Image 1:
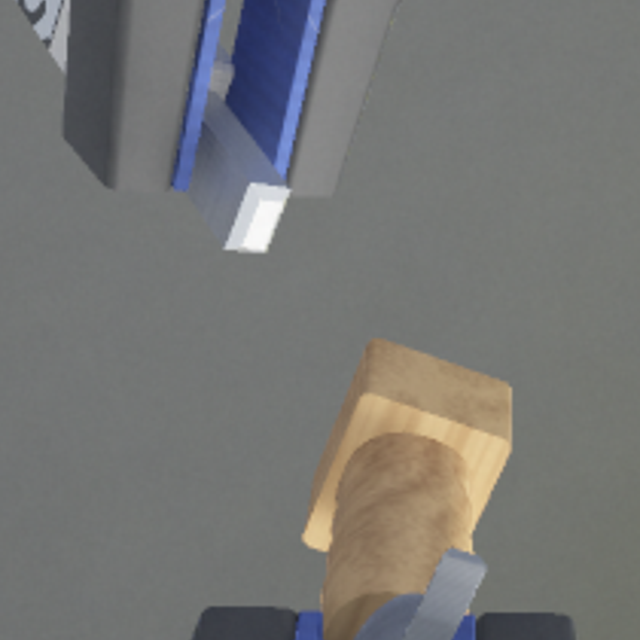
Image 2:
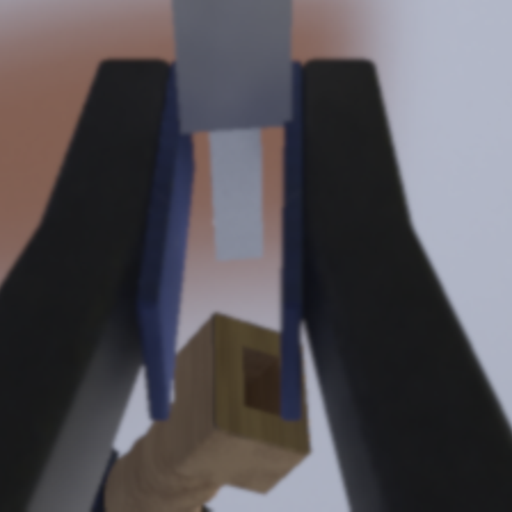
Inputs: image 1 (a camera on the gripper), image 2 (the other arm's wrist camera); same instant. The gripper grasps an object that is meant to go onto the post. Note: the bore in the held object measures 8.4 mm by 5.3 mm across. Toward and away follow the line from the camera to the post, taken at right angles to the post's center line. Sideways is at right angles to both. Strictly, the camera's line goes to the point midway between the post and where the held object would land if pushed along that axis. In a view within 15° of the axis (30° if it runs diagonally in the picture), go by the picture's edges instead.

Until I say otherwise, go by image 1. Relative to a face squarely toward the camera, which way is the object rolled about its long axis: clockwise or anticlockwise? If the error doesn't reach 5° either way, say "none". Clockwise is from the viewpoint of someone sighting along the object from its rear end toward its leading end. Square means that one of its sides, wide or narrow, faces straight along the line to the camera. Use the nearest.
Clockwise

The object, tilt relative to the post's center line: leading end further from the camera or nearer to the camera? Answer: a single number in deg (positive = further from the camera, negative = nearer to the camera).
25

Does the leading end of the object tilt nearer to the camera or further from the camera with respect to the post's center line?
Further

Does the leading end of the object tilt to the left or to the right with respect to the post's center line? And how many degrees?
20° right

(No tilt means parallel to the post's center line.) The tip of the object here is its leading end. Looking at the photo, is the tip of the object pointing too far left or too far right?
It's pointing too far right.
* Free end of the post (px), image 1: (262,225)
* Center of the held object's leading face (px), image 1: (410,432)
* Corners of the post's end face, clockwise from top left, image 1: (260,200), (282,203), (263,249), (242,246)
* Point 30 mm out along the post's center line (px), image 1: (394,406)
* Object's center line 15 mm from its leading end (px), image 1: (402,526)
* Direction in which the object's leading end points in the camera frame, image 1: [-0.01, -0.55, 0.84]
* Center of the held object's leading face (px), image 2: (261,380)
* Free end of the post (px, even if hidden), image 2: (237,236)
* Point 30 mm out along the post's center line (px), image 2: (243,396)
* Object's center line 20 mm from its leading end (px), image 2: (182,460)
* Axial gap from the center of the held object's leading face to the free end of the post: 30.7 mm
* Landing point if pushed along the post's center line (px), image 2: (259,216)
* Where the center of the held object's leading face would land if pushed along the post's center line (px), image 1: (275,247)
